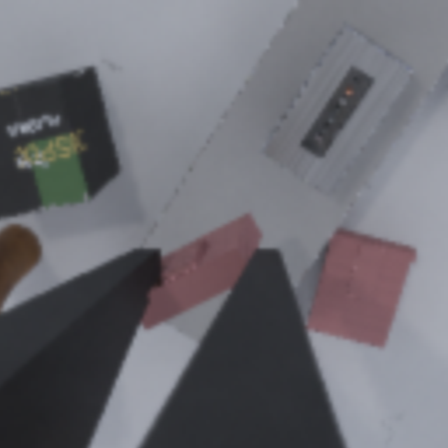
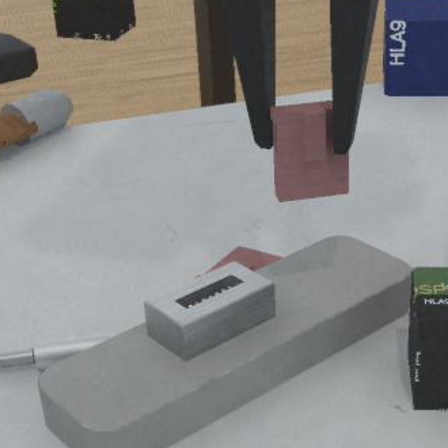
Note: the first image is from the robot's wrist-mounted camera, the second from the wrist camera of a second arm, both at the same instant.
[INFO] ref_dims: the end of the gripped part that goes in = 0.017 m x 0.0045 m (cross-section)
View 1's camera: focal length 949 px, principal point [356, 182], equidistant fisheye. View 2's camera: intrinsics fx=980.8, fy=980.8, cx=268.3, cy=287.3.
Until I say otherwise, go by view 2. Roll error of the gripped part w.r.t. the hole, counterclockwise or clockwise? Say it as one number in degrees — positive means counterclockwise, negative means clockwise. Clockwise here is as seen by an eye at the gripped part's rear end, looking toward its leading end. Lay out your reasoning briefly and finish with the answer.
Across its leading end, its midline runs from [277, 199] to [346, 190]
Matched to the hole, that would run from [285, 205] to [337, 183]
So it's rolled about 29° clockwise
Answer: -29

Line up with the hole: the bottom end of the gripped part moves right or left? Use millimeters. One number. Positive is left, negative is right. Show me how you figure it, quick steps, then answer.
Leading end at [311, 194], hole at [209, 291]
Gap along the axis ≈ 18.1 mm
Pushed straight in, it lands at [312, 260]
Its miss has a component of 103.8 px right
Scale that way ≈ 4.13 px/mm
Offset = 103.8 / 4.13 = 25.1 mm
Answer: 25.1

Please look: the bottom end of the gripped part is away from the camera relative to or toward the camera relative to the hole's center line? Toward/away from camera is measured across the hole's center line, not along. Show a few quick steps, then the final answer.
Leading end at [311, 194], hole at [209, 291]
Gap along the axis ≈ 18.1 mm
Pushed straight in, it lands at [312, 260]
Its miss has a component of 26.4 px away from the camera
Scale that way ≈ 2.09 px/mm
Offset = 26.4 / 2.09 = 12.6 mm
Answer: Away

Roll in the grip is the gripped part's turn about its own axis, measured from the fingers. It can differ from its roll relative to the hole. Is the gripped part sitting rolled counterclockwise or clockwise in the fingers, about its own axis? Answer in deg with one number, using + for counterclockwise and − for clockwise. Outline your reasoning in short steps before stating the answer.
Across its leading end, its midline runs from [277, 199] to [346, 190]
Square in the fingers, that would run from [277, 191] to [346, 197]
So it's rolled about 28° counterclockwise
Answer: 28
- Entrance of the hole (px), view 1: [336, 112]
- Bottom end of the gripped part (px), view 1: [212, 245]
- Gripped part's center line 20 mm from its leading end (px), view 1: [192, 285]
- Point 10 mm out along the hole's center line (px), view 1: [335, 122]
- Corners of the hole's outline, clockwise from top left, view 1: [352, 64], [375, 80], [321, 159], [298, 145]
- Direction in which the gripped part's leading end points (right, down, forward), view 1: [0.00, -0.23, 0.97]
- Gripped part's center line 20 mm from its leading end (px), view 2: [310, 115]
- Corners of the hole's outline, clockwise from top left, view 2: [174, 300], [231, 274], [244, 281], [186, 308]
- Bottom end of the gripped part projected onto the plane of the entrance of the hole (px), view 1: [226, 216]
